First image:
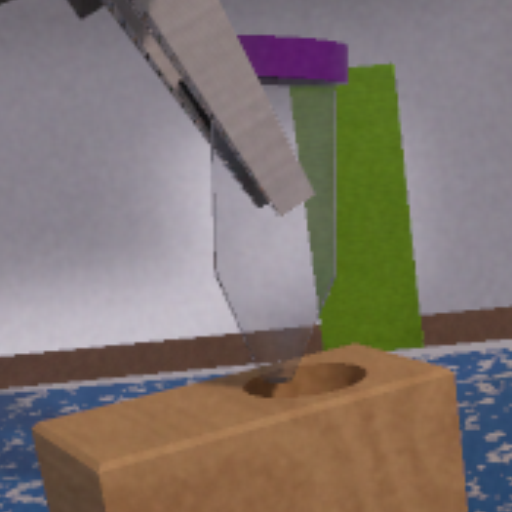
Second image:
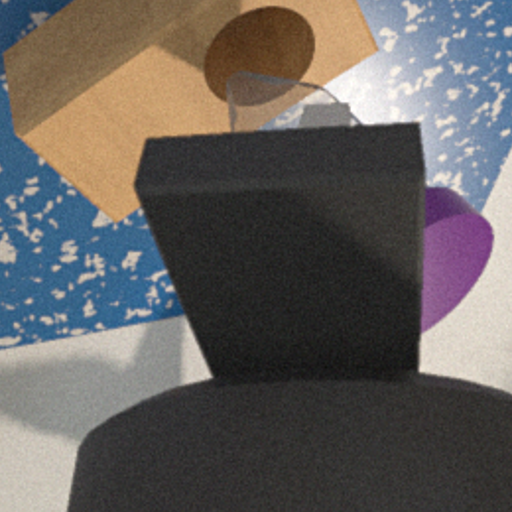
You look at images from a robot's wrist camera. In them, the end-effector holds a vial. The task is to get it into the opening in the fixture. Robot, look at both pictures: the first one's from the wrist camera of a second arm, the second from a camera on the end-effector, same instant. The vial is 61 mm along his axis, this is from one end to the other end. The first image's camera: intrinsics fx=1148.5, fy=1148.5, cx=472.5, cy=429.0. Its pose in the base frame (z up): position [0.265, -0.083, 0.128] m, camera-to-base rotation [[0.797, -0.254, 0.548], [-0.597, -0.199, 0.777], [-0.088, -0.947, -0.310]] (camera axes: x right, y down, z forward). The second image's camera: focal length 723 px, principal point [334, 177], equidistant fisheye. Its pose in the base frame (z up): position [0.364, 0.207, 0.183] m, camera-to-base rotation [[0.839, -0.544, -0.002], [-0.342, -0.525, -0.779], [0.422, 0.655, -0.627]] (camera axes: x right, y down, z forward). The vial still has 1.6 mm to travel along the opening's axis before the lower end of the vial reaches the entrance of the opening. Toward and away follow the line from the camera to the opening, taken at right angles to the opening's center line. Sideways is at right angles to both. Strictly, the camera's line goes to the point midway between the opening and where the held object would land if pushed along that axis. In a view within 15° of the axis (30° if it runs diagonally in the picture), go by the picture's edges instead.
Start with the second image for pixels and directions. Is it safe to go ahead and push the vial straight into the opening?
Not yet. Swing the vial's rear end 8 degrees left, pivoting on its leading end. Shift the vial 6.5 mm right and 1.2 mm closer to the camera. Then guide it straight in.
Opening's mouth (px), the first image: [305, 379]
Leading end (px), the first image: [277, 380]
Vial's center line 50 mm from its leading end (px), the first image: [273, 108]
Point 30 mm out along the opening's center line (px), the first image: [284, 225]
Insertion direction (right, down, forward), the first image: [0.09, 0.95, 0.31]
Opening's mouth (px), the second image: [260, 58]
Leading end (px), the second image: [238, 83]
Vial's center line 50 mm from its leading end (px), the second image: [382, 239]
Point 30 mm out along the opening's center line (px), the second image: [321, 151]
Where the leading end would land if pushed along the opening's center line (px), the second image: [235, 78]
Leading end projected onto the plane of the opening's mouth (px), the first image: [278, 388]
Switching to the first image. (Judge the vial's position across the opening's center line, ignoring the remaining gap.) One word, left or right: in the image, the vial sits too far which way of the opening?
left
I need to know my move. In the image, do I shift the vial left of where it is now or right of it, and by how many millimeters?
Right of it, 5.4 mm
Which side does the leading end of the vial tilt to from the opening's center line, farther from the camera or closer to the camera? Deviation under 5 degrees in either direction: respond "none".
none
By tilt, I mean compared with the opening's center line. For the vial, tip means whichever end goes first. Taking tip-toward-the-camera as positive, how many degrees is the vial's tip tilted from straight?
4 degrees
